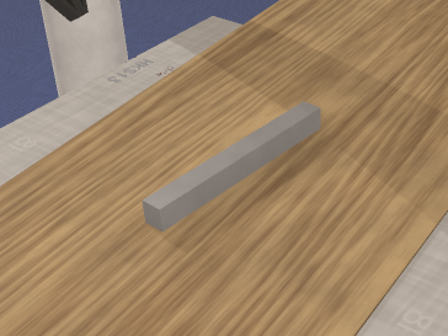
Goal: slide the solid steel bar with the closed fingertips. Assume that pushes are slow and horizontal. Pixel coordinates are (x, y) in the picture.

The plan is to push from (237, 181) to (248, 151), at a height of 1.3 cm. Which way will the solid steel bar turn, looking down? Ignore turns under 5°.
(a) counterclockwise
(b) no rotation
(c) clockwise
b
